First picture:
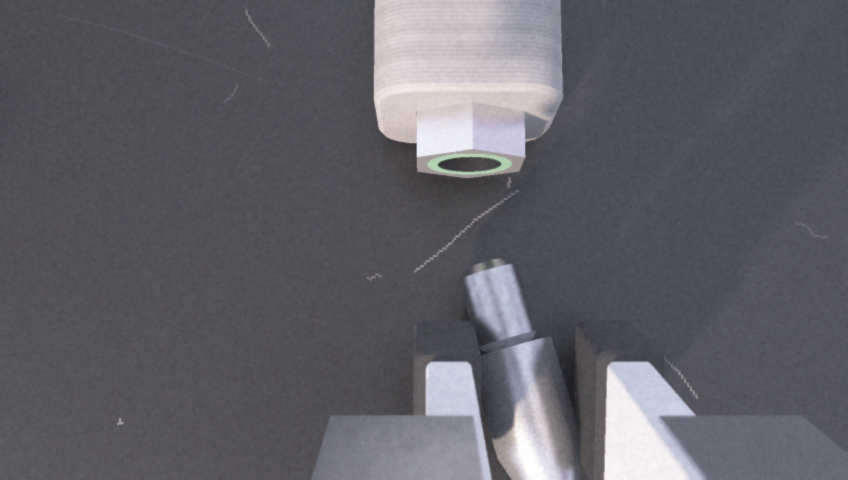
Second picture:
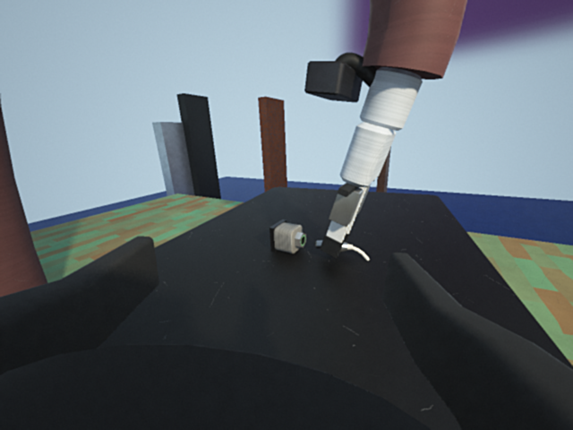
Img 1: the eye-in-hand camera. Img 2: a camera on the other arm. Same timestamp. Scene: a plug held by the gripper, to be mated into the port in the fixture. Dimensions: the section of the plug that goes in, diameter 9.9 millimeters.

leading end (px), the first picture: (485,264)
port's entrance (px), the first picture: (469,164)
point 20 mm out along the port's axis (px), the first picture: (470,287)
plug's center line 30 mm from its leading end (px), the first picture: (538,446)
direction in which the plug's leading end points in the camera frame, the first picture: [-0.27, -0.95, 0.15]
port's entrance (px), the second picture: (303,240)
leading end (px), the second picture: (315,244)
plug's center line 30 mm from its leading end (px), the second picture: (341,246)
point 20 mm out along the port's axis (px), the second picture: (318,243)
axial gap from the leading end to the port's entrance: 15.8 mm
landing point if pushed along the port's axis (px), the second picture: (304,241)
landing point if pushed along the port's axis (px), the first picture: (484,169)
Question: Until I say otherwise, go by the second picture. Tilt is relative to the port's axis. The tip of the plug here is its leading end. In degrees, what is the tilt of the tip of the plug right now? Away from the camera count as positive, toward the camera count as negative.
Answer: -14.1°
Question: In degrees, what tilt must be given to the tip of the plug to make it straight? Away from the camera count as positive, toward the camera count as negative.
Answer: +14.1°
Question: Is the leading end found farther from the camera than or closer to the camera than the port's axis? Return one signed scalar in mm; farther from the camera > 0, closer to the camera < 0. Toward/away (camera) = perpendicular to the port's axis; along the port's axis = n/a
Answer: 3.8
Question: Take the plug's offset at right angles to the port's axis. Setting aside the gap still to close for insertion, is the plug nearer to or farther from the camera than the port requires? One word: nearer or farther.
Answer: farther
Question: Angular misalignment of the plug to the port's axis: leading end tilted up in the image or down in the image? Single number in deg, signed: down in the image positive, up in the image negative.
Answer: 7.0
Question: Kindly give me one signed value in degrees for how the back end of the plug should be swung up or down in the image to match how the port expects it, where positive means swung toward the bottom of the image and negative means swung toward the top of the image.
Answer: +7.0°
